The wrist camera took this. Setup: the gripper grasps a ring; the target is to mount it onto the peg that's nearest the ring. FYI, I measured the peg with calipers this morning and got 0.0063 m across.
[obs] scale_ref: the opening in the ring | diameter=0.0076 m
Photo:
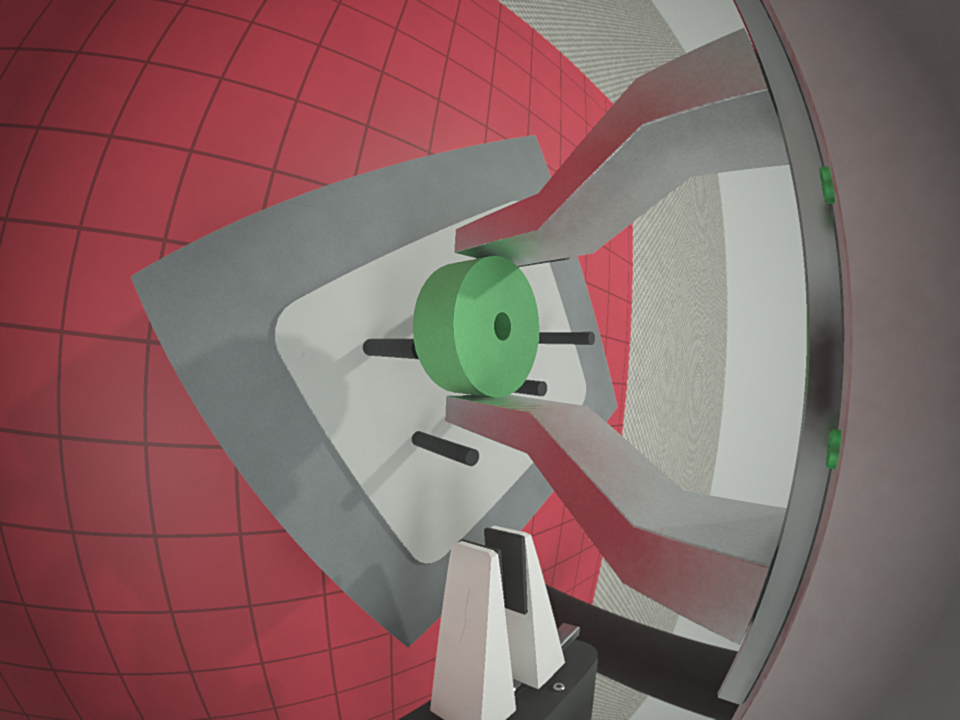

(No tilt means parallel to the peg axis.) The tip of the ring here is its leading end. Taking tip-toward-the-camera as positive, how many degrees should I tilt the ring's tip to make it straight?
-7.8 degrees

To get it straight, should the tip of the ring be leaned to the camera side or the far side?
Lean it 7.8° to the far side.

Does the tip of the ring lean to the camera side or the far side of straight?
It leans to the camera side, by 7.8°.

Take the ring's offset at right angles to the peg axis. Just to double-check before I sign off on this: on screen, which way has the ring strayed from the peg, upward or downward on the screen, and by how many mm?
Upward, 6.1 mm

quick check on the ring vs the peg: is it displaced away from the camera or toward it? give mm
away from the camera, 8.0 mm

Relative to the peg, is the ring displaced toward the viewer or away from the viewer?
Away from the viewer

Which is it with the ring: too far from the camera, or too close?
Too far from the camera, 8.0 mm.
